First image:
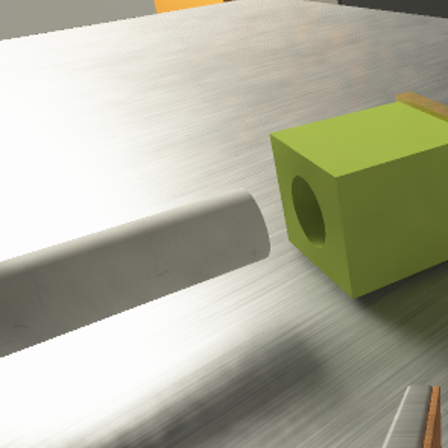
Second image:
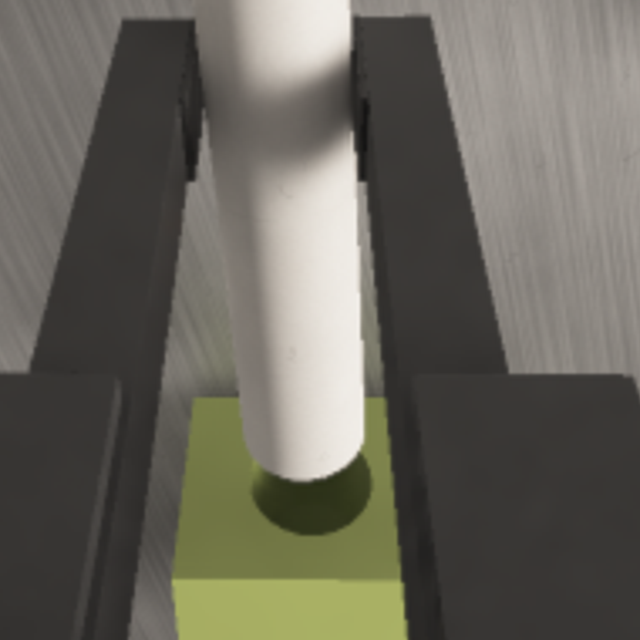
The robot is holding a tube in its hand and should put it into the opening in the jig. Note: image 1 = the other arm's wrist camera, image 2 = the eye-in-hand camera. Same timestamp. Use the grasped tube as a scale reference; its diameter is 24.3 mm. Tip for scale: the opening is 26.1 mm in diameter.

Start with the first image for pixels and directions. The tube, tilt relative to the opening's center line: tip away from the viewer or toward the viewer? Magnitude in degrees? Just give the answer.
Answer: away, 2 degrees
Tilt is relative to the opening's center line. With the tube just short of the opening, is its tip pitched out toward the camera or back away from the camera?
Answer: Back away from the camera
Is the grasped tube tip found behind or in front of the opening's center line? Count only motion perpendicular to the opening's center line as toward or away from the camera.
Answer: in front
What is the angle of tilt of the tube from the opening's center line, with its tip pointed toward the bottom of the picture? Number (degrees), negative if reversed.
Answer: -1
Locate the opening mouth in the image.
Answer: (307, 212)
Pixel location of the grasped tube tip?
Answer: (253, 223)
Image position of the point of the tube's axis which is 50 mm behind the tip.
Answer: (82, 281)
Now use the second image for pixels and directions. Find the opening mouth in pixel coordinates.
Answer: (310, 479)
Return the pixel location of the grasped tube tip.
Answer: (303, 426)
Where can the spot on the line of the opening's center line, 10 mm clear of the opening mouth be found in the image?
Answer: (310, 446)
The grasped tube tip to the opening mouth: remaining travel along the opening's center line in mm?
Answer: 19.2 mm
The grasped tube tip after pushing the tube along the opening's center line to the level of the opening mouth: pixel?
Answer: (304, 491)
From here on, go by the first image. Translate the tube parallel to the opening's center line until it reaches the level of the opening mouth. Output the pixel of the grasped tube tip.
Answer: (308, 205)
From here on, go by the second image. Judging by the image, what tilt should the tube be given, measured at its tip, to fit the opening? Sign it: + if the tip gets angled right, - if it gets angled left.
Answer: -3°
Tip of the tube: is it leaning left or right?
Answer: Right.
